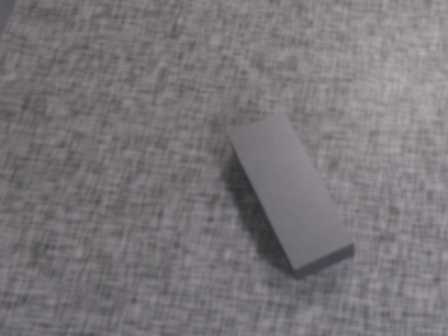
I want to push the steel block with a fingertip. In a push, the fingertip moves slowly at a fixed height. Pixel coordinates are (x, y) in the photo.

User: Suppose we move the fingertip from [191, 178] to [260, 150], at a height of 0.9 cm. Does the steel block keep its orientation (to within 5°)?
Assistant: No.
